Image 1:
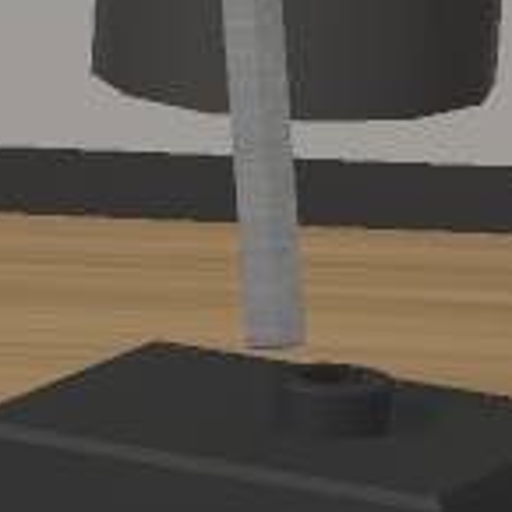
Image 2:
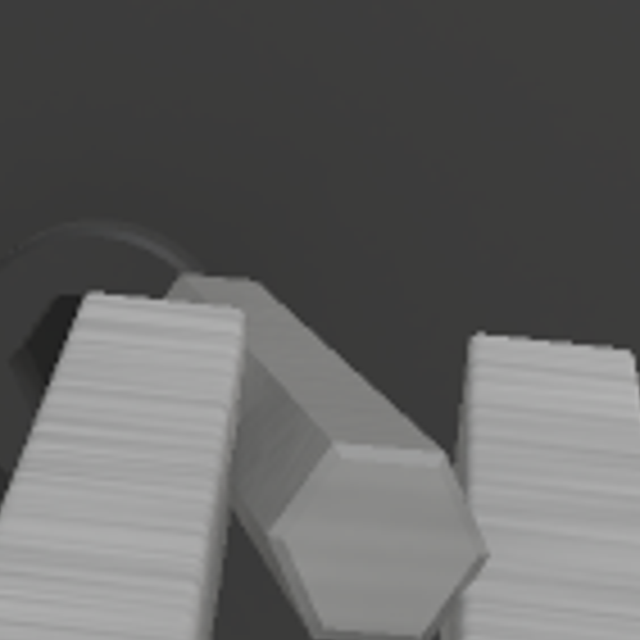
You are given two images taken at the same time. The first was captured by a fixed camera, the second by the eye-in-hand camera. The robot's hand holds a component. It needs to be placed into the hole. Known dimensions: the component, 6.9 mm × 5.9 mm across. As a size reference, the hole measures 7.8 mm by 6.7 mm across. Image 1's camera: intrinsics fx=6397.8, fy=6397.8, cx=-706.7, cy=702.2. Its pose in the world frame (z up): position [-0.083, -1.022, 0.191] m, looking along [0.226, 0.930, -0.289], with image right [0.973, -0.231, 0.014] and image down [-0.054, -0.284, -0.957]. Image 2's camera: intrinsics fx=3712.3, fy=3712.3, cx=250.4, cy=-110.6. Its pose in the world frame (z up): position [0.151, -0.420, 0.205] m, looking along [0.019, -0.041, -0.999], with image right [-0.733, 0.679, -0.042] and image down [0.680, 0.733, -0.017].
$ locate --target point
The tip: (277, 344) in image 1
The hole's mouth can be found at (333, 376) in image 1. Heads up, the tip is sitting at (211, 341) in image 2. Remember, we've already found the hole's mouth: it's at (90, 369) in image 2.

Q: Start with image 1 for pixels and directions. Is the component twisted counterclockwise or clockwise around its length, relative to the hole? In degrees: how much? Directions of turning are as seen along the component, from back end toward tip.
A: clockwise, 1°
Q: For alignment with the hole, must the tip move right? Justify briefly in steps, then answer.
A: Tip at (277, 344), hole at (333, 376)
Gap along the axis ≈ 3.0 mm
Pushed straight in, it lands at (275, 372)
Its miss has a component of 58.2 px left
Scale that way ≈ 9.69 px/mm
Offset = 58.2 / 9.69 = 6.0 mm
So: yes
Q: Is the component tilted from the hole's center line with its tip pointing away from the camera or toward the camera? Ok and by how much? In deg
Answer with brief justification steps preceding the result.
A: If it were straight, the component would be seen about 77° from end-on
It's seen about 80° from end-on
Its back end leans 80 - 77 = 3° away from the camera, so its tip points toward the camera
So: toward, 3°
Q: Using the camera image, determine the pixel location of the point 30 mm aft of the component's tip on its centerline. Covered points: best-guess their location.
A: (255, 59)
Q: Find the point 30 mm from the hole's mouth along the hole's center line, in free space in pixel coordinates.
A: (351, 93)
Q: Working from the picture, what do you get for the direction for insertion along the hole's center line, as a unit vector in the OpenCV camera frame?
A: [-0.01, 0.96, 0.29]
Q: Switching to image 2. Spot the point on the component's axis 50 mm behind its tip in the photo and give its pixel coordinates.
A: (346, 506)
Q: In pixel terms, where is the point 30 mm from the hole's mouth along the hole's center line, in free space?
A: (23, 456)
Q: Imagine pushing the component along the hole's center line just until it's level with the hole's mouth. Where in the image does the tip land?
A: (214, 334)
